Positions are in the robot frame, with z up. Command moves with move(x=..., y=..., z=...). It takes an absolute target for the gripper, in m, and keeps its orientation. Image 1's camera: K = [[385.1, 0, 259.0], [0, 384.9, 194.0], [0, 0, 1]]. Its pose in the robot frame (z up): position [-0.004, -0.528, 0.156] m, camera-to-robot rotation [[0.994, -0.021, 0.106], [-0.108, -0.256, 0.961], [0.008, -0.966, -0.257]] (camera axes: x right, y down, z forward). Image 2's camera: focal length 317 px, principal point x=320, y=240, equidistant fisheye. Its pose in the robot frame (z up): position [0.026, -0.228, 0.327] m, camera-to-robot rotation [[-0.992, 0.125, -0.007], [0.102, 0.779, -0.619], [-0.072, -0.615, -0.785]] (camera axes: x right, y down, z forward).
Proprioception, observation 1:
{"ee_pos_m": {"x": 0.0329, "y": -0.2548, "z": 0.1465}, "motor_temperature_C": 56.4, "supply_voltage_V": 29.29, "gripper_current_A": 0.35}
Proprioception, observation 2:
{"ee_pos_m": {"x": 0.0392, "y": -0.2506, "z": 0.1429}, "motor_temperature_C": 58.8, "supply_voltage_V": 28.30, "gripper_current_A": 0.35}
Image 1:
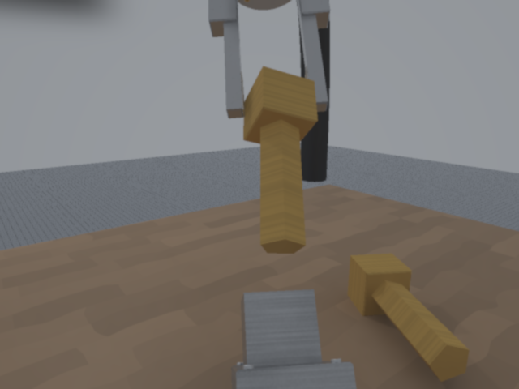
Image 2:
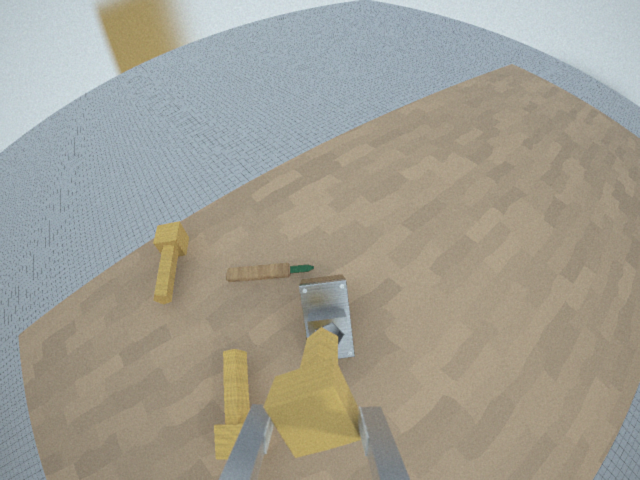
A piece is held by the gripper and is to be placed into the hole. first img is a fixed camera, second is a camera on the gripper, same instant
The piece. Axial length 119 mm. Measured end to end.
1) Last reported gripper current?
0.35 A
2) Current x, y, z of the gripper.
{"x": 0.0392, "y": -0.2506, "z": 0.1429}
